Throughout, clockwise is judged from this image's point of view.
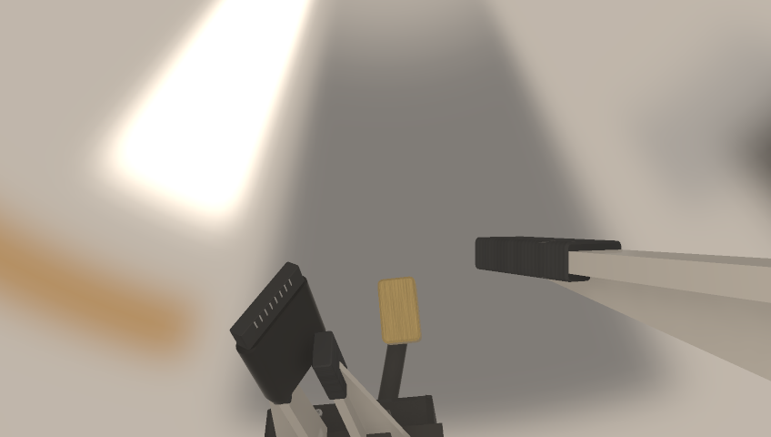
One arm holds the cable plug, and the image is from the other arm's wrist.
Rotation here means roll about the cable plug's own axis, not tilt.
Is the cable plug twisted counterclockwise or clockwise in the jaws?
Clockwise
